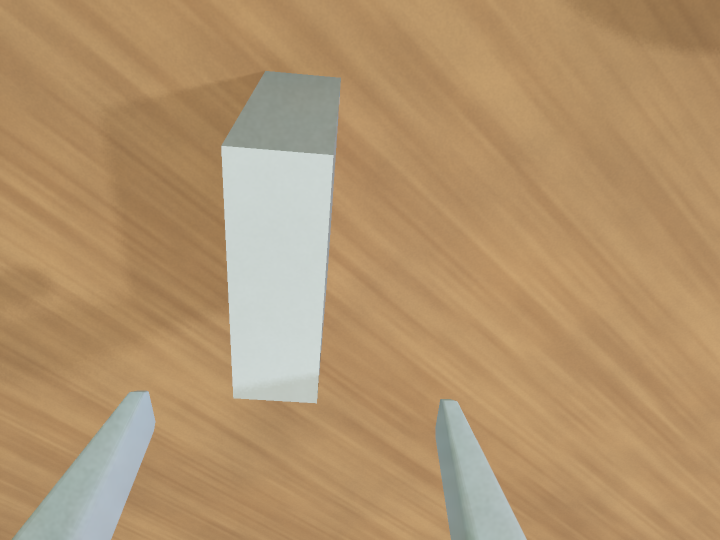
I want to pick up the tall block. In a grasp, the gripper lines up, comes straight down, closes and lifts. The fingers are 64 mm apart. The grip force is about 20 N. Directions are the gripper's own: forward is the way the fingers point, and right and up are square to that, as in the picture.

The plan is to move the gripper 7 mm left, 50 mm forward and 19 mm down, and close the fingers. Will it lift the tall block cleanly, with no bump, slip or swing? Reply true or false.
false

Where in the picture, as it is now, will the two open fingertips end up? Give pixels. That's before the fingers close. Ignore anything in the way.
(189, 331) and (389, 337)

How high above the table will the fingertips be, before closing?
24 mm
